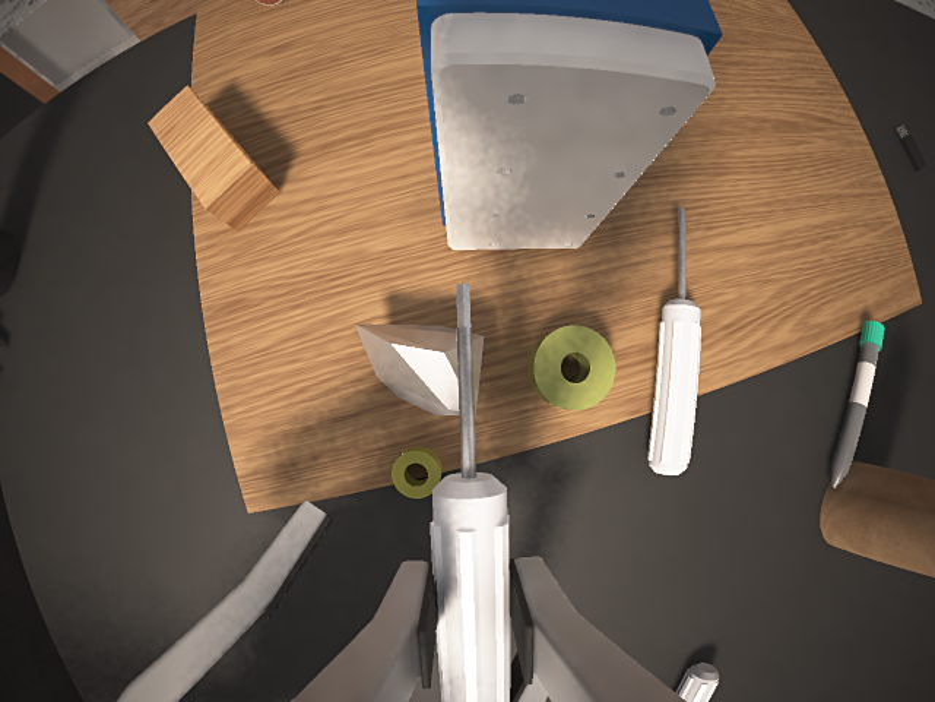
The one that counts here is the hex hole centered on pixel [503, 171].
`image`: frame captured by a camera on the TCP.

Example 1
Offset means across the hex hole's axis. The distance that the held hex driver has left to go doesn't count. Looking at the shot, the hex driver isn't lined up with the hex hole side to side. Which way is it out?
Left
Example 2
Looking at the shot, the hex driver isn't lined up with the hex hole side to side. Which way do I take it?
Right
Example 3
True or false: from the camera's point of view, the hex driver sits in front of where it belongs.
True
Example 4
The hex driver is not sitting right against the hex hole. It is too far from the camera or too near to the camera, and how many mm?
Too near to the camera, by 8.1 mm.
